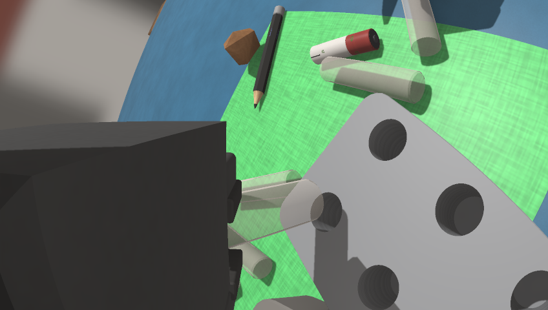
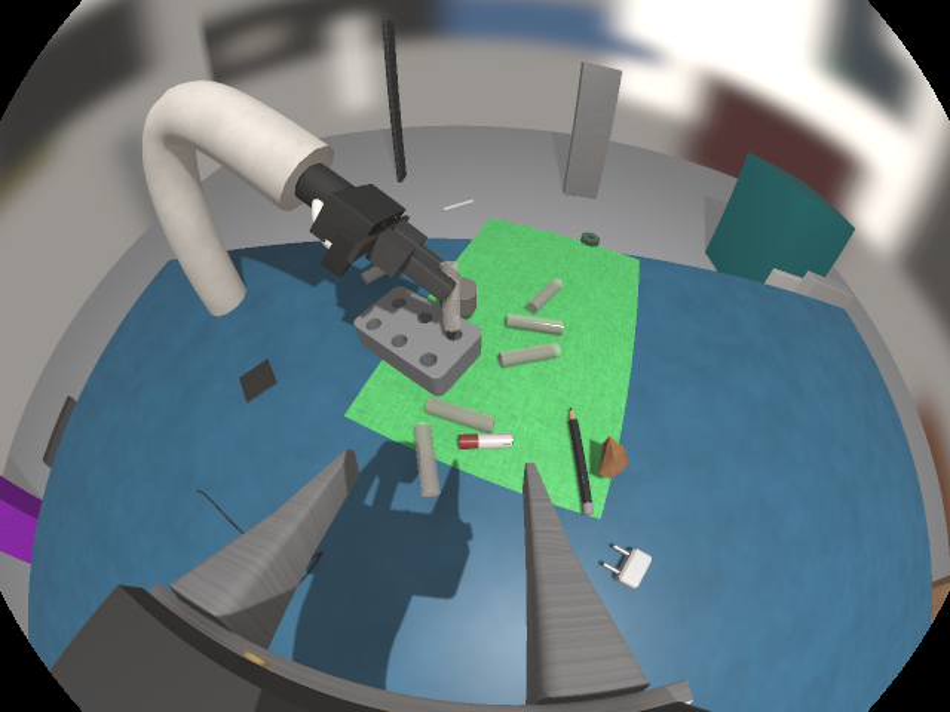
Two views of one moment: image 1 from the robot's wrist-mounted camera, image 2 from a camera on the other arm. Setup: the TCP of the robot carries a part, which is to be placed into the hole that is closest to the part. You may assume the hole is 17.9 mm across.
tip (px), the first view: [309, 199]
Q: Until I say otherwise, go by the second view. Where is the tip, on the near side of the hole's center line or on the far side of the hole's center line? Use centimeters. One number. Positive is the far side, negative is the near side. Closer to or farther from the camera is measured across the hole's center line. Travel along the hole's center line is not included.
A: -0.34
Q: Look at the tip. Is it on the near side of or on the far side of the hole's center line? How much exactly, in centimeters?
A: near side, 0.34 cm
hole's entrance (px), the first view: [325, 212]
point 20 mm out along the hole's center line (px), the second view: [453, 321]
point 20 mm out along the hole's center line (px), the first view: [294, 205]
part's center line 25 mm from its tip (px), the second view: [451, 305]
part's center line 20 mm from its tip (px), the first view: [271, 210]
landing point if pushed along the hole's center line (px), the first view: [329, 204]
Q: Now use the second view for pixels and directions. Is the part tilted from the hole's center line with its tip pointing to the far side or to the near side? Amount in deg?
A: near side, 20 deg
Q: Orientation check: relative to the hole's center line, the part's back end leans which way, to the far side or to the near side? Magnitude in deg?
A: far side, 20 deg
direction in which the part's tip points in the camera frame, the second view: [0.01, 0.84, 0.54]
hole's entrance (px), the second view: [453, 334]
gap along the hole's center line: 1.37 cm
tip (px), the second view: [452, 328]
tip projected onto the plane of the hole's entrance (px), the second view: [452, 336]
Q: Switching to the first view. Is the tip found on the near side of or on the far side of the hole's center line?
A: near side
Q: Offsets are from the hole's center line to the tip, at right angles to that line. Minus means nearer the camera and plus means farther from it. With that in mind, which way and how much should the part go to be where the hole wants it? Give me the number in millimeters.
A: +1.1 mm
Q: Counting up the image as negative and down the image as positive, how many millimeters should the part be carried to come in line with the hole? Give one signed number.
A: +3.5 mm
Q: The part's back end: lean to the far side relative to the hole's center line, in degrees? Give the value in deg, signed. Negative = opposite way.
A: -1
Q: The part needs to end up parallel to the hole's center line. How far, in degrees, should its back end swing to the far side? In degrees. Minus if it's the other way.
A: 1
